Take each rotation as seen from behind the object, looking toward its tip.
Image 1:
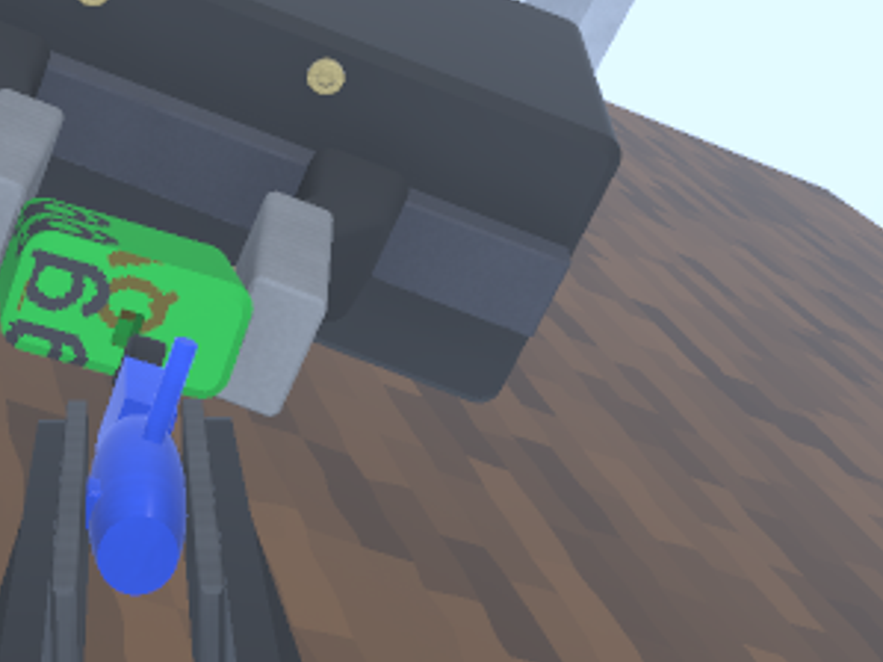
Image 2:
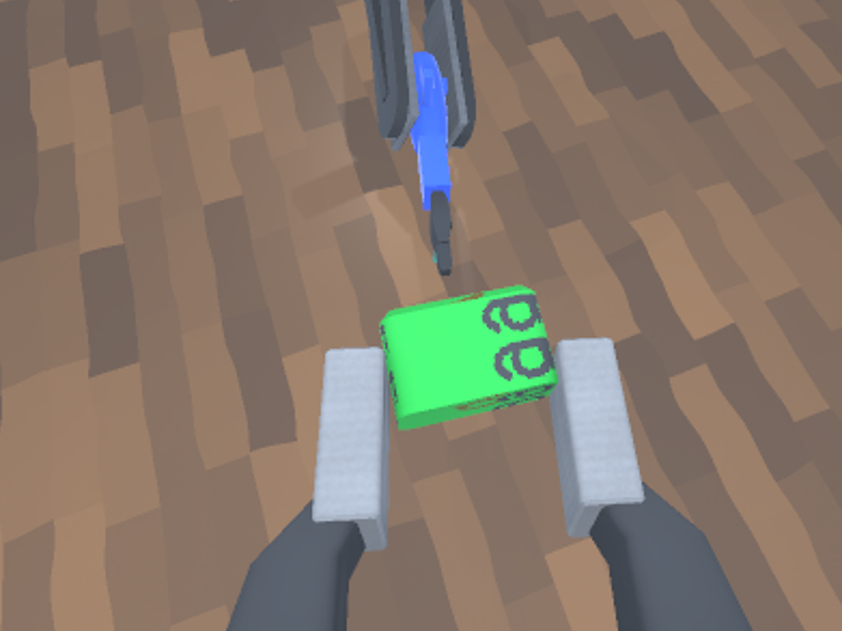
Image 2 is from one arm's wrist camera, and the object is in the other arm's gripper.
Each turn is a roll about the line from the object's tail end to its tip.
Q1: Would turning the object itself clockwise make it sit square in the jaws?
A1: No
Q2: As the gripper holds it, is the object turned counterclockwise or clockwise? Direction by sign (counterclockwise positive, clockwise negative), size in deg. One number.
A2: -19
